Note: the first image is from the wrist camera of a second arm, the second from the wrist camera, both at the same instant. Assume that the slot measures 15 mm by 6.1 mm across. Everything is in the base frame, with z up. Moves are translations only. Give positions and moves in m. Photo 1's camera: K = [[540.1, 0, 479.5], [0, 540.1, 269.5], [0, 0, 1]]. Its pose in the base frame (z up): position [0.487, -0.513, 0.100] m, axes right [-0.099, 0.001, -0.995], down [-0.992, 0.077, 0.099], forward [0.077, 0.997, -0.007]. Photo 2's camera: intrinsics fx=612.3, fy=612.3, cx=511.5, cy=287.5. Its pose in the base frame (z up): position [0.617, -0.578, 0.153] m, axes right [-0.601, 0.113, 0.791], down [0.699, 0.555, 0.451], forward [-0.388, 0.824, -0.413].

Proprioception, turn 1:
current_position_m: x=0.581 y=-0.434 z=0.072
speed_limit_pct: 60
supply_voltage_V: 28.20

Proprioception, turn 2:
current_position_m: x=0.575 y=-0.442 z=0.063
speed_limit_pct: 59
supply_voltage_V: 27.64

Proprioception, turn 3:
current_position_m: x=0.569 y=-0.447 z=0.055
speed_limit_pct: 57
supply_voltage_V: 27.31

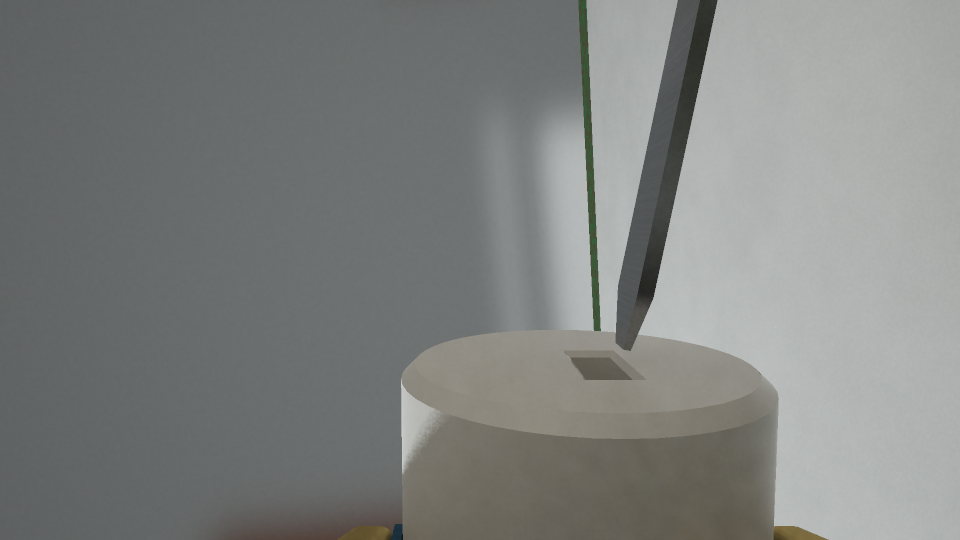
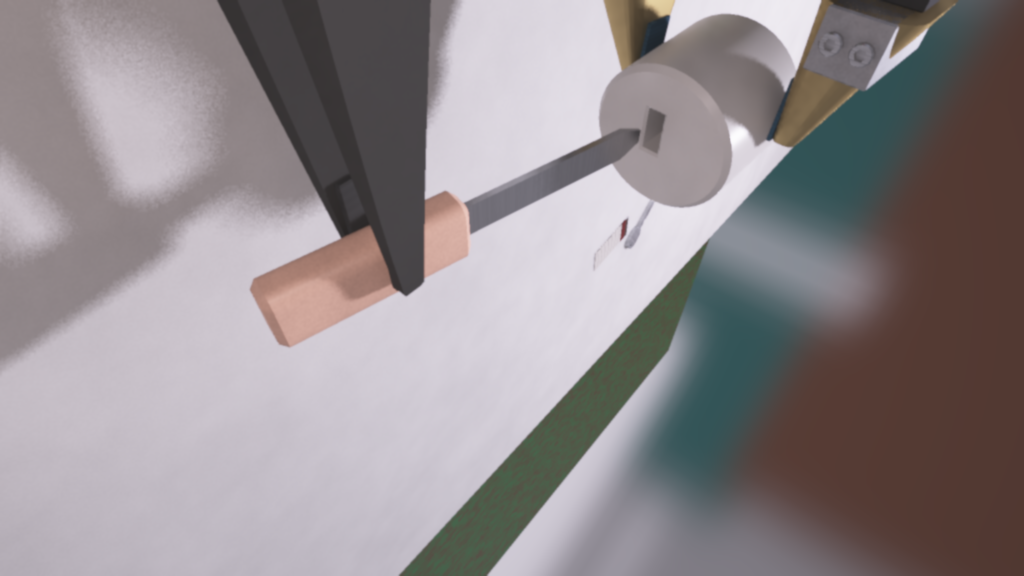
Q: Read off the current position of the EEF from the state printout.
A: x=0.569 y=-0.447 z=0.055
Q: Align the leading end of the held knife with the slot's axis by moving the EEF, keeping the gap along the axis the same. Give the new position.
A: x=0.569 y=-0.449 z=0.059
